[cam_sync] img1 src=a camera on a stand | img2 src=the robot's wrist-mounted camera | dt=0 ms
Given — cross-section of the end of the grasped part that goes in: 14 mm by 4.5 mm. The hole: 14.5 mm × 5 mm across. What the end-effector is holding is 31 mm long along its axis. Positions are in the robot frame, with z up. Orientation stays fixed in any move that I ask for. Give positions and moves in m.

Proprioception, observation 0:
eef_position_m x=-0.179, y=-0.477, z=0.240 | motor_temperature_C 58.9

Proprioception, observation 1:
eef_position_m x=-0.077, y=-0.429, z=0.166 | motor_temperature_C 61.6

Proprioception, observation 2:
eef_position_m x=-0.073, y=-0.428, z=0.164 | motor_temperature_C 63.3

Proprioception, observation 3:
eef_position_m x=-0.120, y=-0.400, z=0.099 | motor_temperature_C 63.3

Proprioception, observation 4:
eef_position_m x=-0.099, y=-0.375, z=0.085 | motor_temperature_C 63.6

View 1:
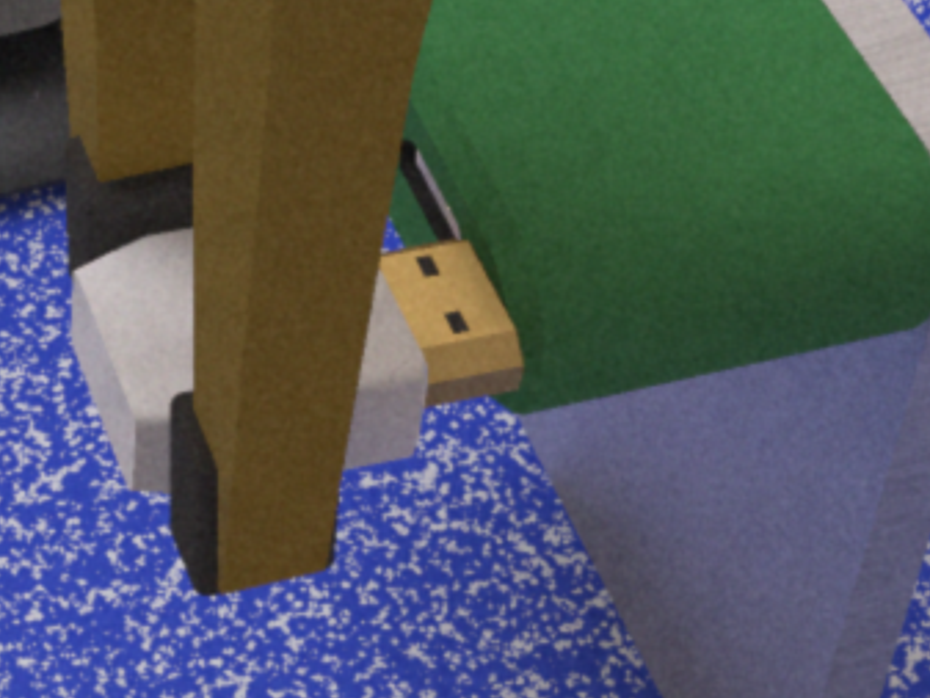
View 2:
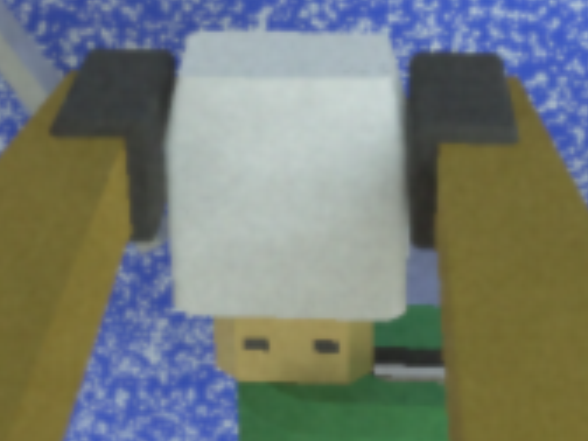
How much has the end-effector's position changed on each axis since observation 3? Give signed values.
x=0.021, y=0.025, z=-0.014
